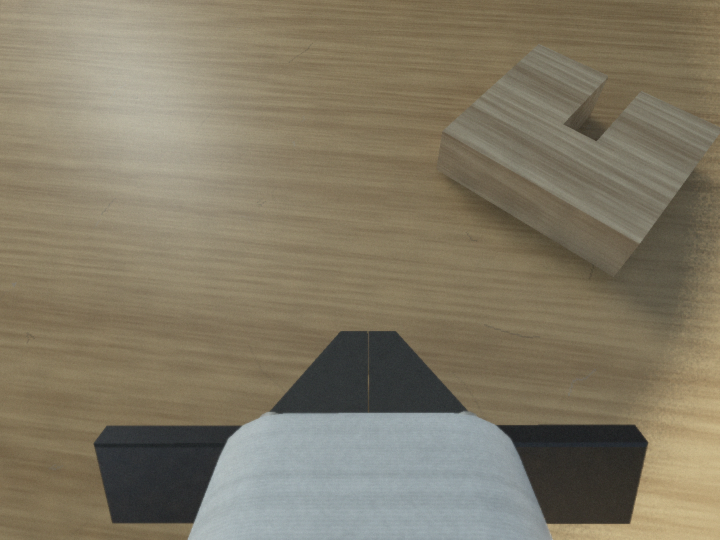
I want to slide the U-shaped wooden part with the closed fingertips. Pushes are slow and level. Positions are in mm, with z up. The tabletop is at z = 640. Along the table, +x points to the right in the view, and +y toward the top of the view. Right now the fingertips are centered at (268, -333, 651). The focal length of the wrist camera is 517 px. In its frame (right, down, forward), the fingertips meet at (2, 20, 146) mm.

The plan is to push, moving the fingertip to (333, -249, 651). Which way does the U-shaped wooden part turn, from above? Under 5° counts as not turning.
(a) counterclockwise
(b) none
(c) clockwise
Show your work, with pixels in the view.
The push goes from (368, 341) to (545, 126).
In the view, it goes mostly up.
The center of mass is at (570, 152).
The push's line passes left of the center of mass.
Pushing up, left of the center of mass, turns it clockwise.
Answer: c

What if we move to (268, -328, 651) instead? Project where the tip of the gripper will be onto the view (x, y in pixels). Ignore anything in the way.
(367, 323)

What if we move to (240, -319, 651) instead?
(273, 298)

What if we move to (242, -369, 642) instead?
(270, 482)
